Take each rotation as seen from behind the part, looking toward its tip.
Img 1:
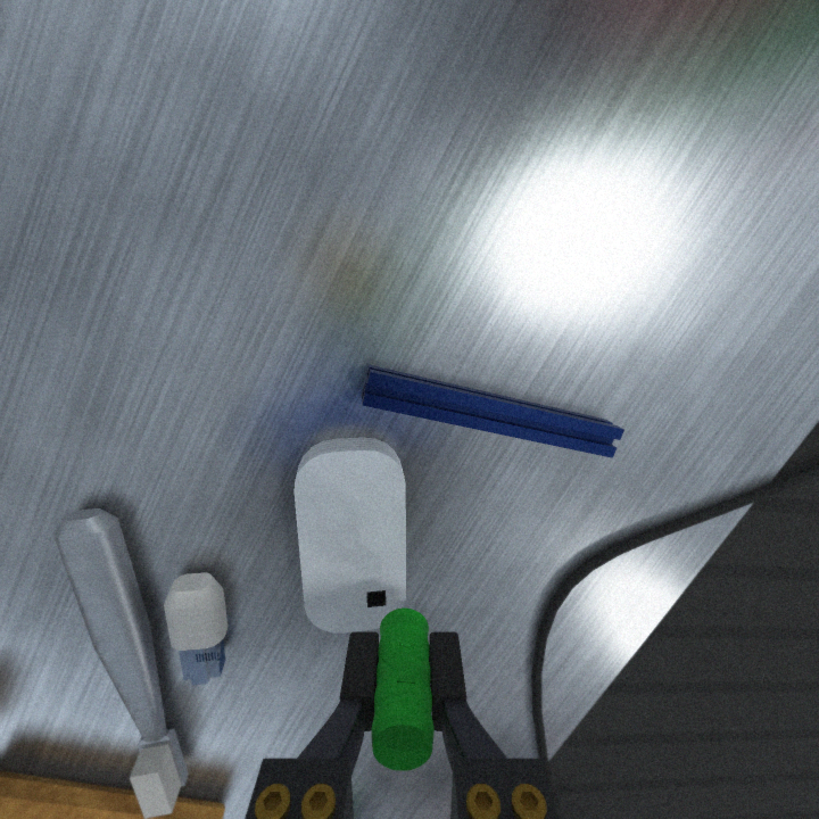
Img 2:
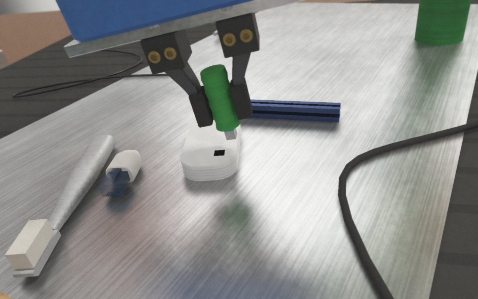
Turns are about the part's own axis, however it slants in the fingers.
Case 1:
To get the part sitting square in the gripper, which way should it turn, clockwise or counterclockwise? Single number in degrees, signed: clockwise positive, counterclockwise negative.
-6
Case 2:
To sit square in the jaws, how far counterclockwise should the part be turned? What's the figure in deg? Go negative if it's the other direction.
6
